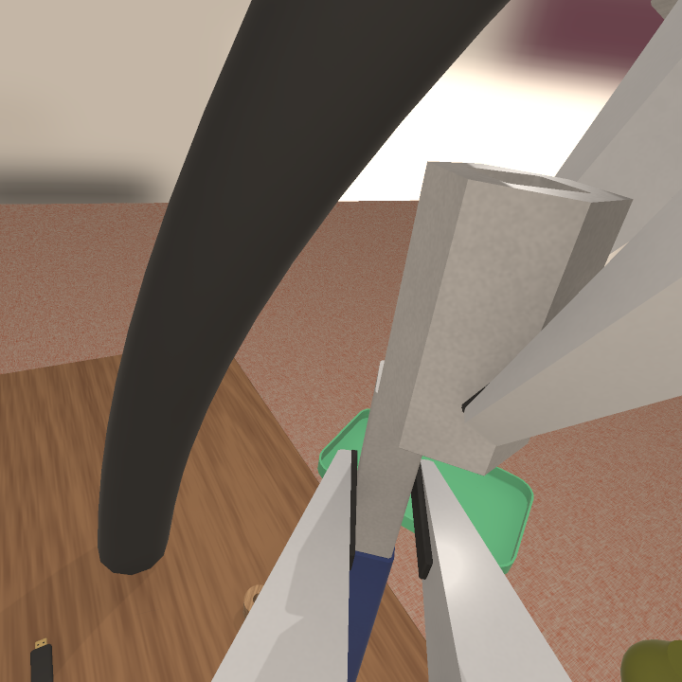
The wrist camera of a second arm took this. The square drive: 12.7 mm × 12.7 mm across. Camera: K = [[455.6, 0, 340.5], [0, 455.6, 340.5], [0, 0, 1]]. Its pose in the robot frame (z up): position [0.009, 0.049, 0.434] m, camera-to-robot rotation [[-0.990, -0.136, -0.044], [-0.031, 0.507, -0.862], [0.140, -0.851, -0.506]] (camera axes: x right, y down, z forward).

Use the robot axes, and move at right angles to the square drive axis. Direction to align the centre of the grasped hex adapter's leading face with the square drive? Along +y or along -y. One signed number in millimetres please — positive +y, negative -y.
-12.1

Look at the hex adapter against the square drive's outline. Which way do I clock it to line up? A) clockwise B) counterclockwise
A

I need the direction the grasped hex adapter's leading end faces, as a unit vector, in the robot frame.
[0.00, 0.04, -1.00]

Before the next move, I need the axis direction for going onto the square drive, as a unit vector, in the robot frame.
[-0.01, 0.00, -1.00]

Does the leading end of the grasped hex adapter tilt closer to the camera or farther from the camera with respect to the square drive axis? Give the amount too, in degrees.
2 deg closer

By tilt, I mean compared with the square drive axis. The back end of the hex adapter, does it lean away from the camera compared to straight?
Yes

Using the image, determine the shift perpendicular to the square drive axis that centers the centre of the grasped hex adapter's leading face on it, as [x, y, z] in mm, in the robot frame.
[6.5, -12.1, -0.1]

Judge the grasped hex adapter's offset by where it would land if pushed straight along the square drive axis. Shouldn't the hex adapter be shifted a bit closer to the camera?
No

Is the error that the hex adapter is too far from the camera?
No

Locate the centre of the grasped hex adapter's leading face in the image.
(449, 420)

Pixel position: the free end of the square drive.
(407, 381)

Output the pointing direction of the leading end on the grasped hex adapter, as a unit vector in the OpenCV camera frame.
[-0.14, 0.87, 0.47]

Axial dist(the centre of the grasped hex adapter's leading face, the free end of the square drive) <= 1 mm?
Yes

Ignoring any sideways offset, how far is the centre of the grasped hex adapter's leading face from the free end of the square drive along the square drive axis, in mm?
0.6 mm

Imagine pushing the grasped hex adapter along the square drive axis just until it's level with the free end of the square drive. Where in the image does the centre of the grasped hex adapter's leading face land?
(448, 423)

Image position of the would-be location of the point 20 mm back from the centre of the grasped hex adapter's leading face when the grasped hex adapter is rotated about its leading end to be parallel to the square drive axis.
(479, 327)
